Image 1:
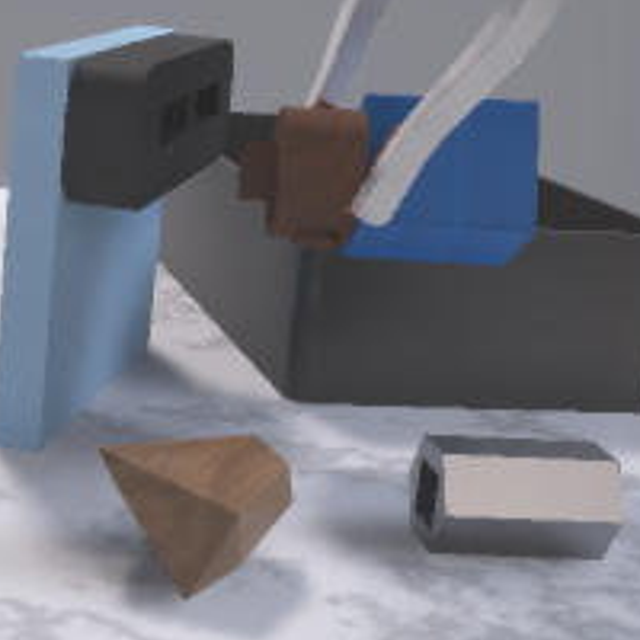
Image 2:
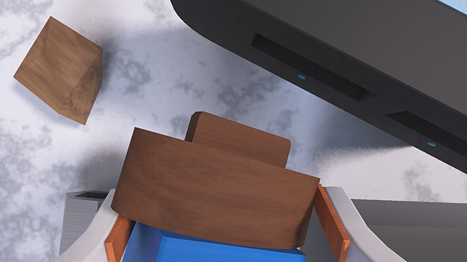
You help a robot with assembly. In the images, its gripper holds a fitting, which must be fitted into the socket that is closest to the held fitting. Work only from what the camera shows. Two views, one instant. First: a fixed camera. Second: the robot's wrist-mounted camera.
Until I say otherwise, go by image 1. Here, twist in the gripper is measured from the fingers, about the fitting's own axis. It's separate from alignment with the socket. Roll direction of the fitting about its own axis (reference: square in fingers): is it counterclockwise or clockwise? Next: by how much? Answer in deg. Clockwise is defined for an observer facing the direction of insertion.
Clockwise, 25°
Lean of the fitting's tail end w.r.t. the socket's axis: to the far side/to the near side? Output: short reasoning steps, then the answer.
If it were straight, the fitting would be seen about 80° from end-on
It's seen about 92° from end-on
Its tail end leans 92 - 80 = 12° to the far side, so its tip points to the near side
So: Far side
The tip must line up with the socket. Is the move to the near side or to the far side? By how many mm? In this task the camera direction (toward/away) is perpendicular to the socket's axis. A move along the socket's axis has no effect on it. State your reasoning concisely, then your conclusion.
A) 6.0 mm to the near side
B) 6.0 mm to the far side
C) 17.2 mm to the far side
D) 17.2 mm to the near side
Image 1: tip at (240, 171), socket at (175, 119)
Image 2: tip at (244, 126), socket at (309, 68)
Let g be the gap along the axis, d the offset away from image 1's camera, and s the offset downward in image 1
s ≈ 11.3 mm
In image 1 it looks 17.9 mm out along the axis: 0.98 g + 0.21 d = 17.9
In image 2 it looks -8.8 mm across the axis (right is positive): 0.97 d - 0.26 s = -8.8
Solving: g = 19.6 mm, d = -6.0 mm
So: B
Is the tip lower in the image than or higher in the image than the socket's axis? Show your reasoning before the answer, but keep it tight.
Tip at (240, 171), socket at (175, 119)
Gap along the axis ≈ 19.6 mm
Pushed straight in, it lands at (164, 162)
Its miss has a component of 44.1 px toward the bottom of the picture
Scale that way ≈ 3.91 px/mm
Offset = 44.1 / 3.91 = 11.3 mm
So: Lower
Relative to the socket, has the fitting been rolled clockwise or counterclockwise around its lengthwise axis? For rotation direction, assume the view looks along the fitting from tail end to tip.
Clockwise
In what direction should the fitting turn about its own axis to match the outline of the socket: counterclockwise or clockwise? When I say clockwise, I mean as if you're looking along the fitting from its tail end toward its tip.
Counterclockwise
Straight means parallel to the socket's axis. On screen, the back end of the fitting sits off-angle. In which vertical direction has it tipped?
Up
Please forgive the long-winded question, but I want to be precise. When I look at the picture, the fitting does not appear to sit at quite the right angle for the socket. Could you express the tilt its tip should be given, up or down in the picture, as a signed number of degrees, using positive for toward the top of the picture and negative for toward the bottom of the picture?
+3°
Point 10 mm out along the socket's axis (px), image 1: (213, 123)
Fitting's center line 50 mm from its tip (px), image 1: (442, 182)
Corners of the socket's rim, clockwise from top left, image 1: (162, 105), (190, 93), (187, 131), (159, 146)
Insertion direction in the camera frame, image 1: [-0.94, -0.14, 0.30]
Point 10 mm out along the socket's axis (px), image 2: (291, 103)
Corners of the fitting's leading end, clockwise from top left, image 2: (195, 111), (203, 111), (290, 139), (277, 138)
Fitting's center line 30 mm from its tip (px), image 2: (215, 230)
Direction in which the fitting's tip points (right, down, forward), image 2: [0.27, -0.96, 0.08]
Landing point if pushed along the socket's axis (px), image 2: (276, 65)
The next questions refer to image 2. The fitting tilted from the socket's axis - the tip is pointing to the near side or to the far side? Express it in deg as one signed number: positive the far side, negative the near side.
1
